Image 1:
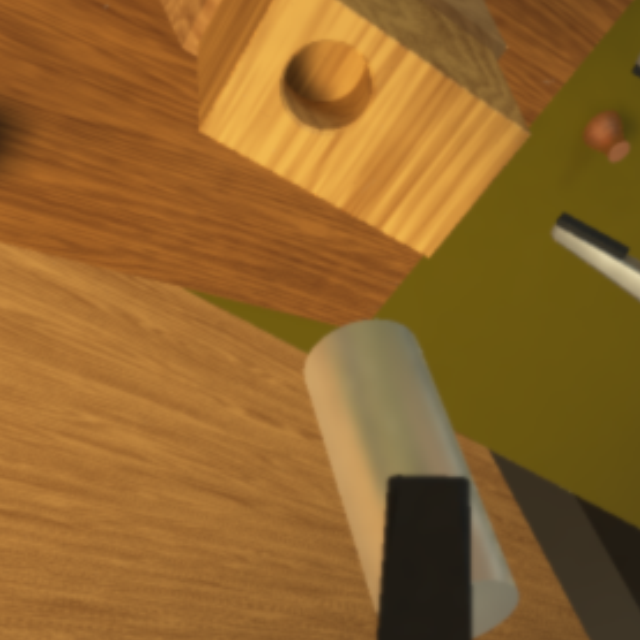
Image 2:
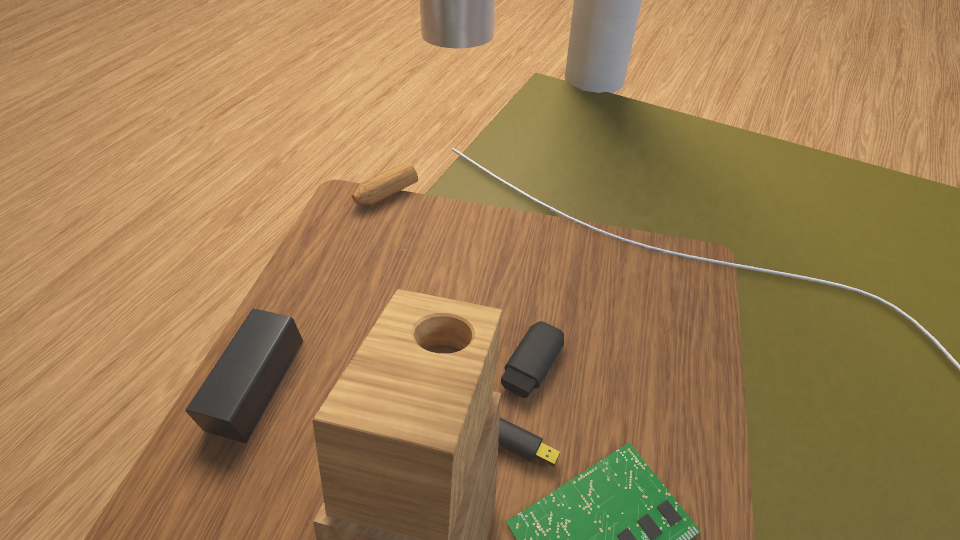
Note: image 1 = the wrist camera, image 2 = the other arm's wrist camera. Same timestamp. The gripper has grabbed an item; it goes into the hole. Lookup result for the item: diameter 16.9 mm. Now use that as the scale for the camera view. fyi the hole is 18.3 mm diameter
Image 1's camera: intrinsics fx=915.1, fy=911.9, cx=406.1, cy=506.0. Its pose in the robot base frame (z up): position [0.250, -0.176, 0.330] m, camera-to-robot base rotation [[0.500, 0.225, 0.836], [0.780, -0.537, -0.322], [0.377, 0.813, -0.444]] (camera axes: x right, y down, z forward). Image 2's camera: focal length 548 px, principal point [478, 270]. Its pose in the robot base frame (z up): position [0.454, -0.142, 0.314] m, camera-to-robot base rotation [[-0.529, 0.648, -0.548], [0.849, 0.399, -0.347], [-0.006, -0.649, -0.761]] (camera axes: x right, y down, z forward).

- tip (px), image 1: [362, 363]
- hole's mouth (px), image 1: [328, 89]
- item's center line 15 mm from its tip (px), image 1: [390, 443]
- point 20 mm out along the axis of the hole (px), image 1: [338, 139]
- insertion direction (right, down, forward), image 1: [-0.15, -0.76, 0.63]
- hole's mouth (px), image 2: [443, 332]
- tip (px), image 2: [457, 34]
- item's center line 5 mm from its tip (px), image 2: [457, 12]
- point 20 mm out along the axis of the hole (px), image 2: [445, 279]
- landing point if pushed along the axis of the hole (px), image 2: [445, 324]
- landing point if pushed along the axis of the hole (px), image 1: [311, 81]
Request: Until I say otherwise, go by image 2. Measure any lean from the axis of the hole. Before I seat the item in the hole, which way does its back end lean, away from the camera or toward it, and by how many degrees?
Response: Toward the camera, by 10 degrees.
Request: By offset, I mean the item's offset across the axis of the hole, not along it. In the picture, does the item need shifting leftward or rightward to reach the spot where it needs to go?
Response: It needs shifting leftward.
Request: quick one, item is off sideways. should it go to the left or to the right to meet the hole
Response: to the left
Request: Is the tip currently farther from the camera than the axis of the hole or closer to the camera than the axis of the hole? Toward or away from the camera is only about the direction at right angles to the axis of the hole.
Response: farther
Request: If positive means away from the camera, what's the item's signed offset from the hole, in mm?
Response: +3.8 mm
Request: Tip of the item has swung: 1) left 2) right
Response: 2
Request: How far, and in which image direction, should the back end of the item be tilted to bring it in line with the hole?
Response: 3° to the right
